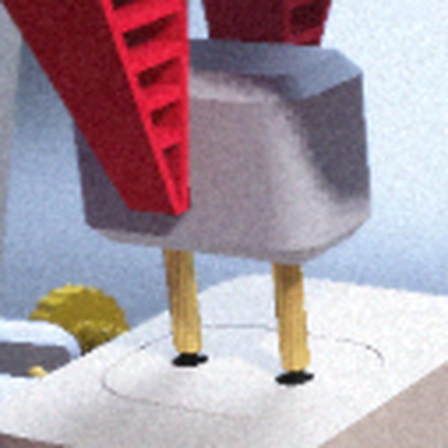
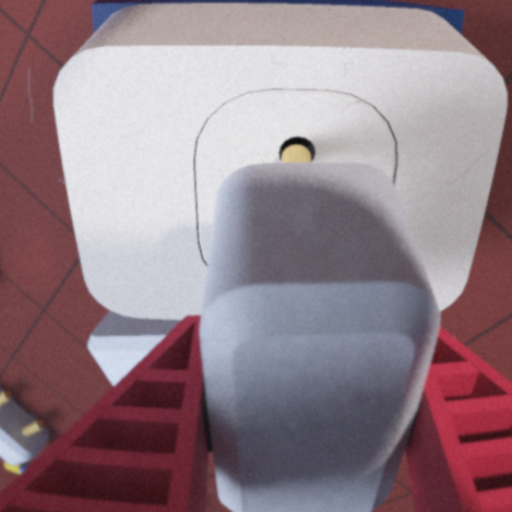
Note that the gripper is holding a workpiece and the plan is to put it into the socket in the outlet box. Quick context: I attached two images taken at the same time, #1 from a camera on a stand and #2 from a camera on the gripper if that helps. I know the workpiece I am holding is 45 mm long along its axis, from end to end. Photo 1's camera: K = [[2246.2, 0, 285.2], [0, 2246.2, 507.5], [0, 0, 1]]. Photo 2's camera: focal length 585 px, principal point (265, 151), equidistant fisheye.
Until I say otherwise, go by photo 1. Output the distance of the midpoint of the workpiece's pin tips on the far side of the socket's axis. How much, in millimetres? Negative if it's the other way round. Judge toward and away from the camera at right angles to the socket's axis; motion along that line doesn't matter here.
0.0
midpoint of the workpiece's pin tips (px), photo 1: (241, 359)
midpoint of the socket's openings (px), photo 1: (241, 369)
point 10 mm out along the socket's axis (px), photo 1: (234, 304)
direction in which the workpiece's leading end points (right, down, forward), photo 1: [0.09, 0.91, 0.42]
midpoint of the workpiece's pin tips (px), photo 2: (294, 209)
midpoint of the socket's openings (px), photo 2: (294, 204)
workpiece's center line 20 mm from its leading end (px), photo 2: (301, 292)
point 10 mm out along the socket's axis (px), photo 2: (298, 241)
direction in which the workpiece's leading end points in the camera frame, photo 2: [-0.01, -0.46, 0.89]
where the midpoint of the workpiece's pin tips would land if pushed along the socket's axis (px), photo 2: (294, 203)
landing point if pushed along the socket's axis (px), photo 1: (242, 369)
